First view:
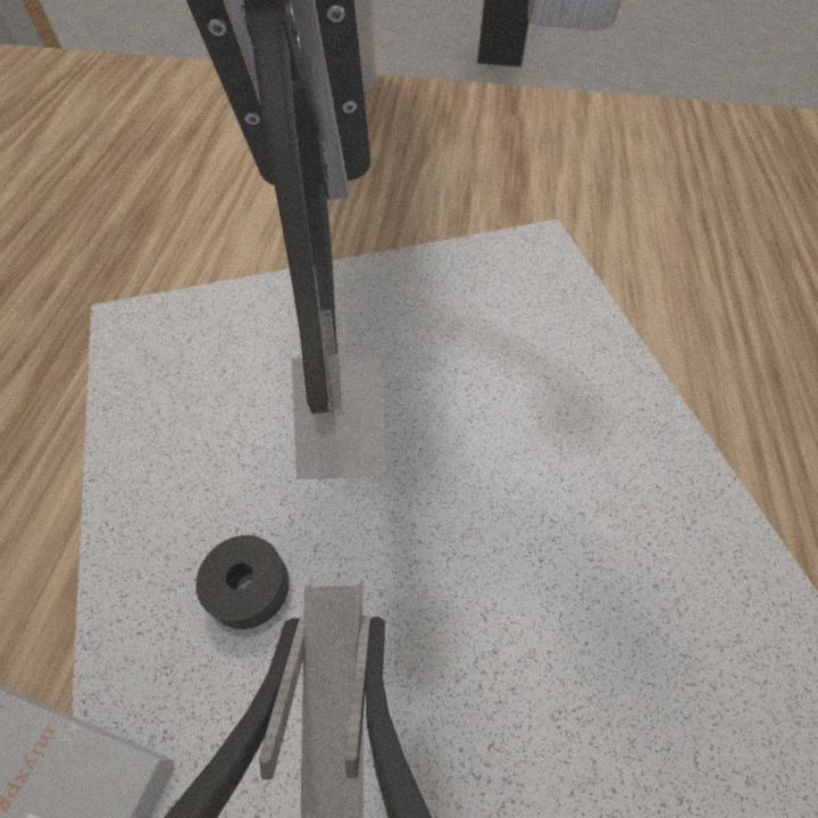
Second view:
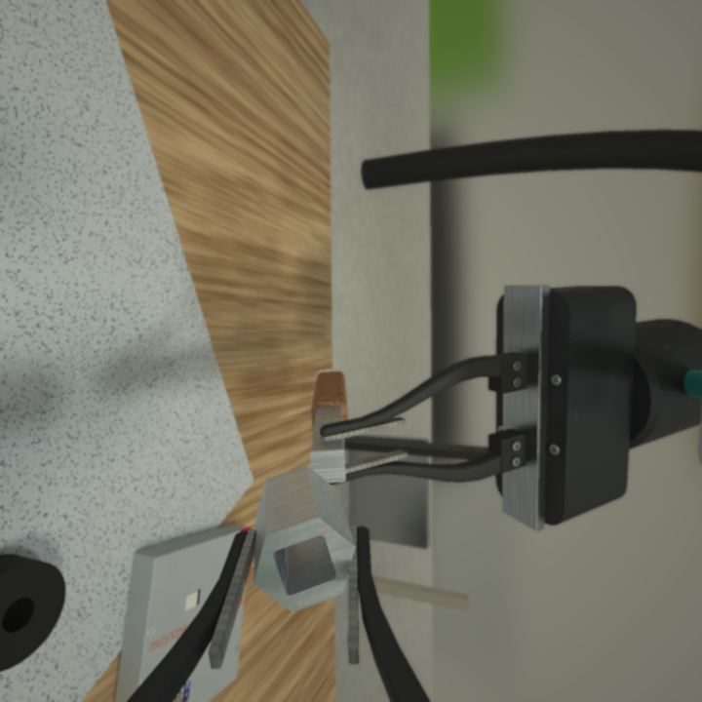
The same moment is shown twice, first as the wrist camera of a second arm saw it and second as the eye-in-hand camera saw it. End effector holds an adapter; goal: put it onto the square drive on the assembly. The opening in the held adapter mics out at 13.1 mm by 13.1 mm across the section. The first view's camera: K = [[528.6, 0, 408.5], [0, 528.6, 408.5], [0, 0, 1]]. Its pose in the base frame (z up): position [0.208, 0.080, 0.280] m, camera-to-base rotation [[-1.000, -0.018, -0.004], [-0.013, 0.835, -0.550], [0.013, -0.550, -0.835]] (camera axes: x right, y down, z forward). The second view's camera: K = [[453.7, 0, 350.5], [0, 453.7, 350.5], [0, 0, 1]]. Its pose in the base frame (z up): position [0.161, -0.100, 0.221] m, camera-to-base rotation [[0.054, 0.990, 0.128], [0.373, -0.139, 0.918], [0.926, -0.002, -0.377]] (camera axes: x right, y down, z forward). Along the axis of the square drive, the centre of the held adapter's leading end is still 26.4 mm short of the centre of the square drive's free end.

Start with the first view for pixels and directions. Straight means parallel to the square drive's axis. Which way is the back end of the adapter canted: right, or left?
It's canted left.

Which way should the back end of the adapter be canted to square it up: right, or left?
It should be canted right.

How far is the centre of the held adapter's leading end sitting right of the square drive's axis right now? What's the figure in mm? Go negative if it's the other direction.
1.0

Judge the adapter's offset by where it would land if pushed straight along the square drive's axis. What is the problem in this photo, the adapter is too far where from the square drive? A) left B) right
B
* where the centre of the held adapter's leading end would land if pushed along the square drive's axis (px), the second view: [303, 468]
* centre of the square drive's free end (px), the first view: [334, 581]
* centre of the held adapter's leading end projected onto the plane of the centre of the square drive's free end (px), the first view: [339, 576]
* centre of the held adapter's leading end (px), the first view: [339, 473]
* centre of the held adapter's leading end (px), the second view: [296, 503]
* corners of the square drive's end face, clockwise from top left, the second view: [309, 451], [344, 449], [346, 481], [311, 483]
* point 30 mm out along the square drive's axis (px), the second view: [326, 506]

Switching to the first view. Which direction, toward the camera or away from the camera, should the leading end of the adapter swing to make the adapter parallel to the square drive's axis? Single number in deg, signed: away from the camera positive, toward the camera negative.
-8

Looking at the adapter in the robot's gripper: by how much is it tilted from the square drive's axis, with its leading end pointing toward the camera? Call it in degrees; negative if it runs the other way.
-8
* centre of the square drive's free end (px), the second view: [328, 466]

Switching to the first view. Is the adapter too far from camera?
Yes

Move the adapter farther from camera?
No
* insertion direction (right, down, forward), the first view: [0.02, 0.99, -0.17]

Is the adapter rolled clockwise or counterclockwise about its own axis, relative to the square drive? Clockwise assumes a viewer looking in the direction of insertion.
counterclockwise
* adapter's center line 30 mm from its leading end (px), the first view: [334, 361]
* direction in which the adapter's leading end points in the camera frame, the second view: [-0.18, -0.18, 0.97]

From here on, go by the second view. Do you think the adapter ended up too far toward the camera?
No

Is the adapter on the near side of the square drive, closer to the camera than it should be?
No

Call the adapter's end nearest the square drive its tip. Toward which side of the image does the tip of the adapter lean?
Left

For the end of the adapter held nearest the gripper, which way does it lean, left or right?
right
